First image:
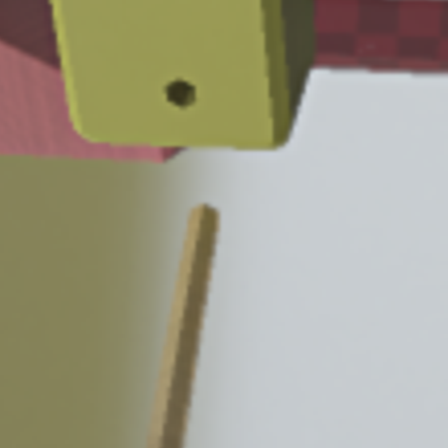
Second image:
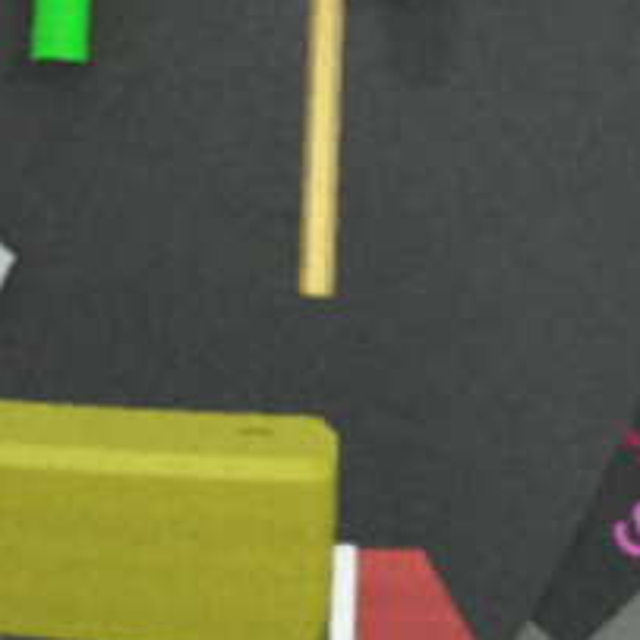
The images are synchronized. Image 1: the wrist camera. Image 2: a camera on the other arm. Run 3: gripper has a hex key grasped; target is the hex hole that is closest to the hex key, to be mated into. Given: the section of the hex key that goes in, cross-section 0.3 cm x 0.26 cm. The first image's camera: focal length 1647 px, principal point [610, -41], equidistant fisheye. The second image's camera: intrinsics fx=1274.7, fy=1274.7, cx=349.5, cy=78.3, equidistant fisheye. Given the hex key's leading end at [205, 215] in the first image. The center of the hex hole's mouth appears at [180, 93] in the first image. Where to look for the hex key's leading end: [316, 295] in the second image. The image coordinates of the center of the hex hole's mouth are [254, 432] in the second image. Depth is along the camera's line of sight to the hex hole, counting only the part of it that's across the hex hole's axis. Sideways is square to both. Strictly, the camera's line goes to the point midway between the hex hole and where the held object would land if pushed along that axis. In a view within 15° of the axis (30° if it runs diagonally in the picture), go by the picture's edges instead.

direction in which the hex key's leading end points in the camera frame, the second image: [-0.03, 0.98, -0.18]
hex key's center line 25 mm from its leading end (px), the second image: [325, 24]
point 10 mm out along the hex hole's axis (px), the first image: [155, 155]
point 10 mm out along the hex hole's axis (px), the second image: [256, 319]
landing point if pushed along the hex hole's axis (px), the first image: [231, 139]
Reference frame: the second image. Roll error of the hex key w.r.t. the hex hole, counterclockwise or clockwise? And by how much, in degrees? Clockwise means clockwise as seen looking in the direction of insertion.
Unclear from this view: somewhere between 24° clockwise and 7° counterclockwise. A closer look or another angle would help.
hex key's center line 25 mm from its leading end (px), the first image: [170, 411]
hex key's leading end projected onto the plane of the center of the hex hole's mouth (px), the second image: [312, 425]
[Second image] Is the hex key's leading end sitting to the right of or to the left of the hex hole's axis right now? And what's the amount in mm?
right, 5.2 mm
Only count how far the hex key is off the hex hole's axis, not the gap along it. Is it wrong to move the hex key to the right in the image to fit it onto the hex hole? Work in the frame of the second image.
Yes
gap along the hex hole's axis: 11.8 mm
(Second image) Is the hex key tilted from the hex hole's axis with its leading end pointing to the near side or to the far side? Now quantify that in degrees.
near side, 6°
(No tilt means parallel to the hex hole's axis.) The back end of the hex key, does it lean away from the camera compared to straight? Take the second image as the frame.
Yes
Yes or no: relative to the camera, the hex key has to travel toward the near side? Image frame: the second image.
Yes
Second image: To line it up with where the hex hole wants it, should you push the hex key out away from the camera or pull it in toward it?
Pull in
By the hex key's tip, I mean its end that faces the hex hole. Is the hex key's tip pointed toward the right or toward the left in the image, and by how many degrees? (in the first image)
Toward the left, 5°
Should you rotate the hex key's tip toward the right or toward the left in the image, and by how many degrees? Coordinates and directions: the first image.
Toward the right, 5°
